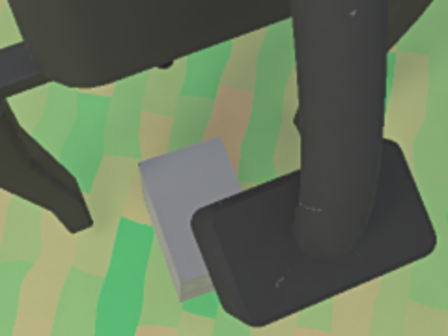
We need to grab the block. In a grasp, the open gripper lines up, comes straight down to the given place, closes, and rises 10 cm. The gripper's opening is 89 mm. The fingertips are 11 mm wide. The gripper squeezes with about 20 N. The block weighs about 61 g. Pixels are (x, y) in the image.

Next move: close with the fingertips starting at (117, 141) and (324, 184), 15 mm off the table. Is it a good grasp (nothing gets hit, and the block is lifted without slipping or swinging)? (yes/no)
no
